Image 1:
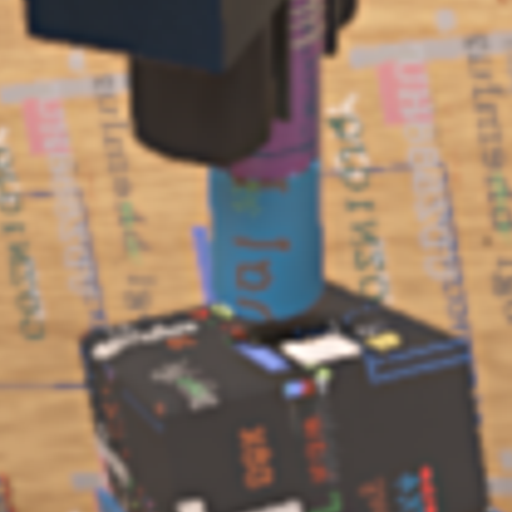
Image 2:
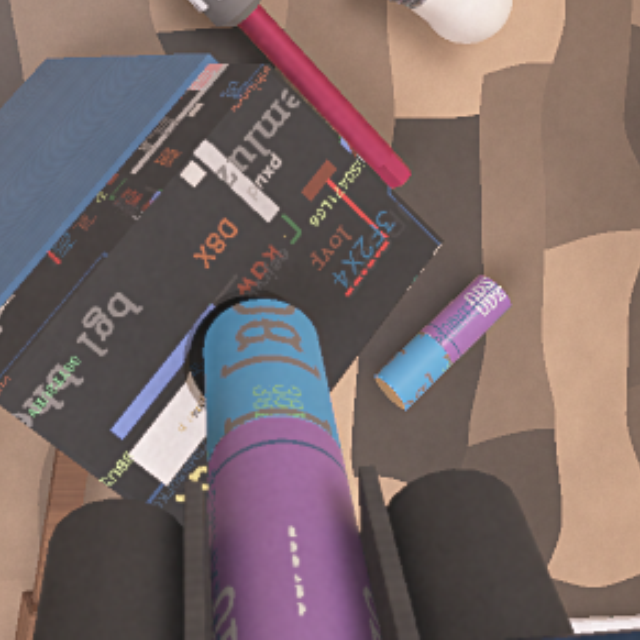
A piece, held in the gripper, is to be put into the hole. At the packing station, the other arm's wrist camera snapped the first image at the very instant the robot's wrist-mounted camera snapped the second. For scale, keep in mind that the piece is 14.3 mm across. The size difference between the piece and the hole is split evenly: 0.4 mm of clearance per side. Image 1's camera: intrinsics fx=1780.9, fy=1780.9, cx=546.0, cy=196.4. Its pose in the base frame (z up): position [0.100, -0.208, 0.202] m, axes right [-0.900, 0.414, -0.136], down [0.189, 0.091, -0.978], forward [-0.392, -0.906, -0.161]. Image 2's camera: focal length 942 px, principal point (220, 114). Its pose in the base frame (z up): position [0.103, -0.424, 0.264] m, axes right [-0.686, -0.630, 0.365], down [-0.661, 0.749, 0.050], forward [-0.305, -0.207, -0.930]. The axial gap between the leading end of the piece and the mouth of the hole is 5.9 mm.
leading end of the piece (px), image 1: (268, 287)
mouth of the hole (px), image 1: (296, 329)
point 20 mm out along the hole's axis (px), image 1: (272, 177)
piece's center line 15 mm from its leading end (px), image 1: (265, 190)
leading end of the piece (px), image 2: (260, 345)
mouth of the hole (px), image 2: (246, 354)
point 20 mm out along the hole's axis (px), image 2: (316, 406)
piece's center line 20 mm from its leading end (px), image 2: (274, 461)
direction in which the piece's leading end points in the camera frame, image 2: [-0.03, -0.38, 0.92]
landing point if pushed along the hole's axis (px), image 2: (242, 333)
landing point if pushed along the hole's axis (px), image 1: (275, 331)
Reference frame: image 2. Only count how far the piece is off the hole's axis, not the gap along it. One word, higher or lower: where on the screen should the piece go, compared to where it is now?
lower
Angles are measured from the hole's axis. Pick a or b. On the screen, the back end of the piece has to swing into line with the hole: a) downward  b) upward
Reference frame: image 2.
b
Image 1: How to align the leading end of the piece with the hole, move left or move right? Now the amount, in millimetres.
2.7 mm right
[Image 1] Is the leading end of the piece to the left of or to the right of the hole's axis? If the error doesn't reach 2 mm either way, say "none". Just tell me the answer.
left
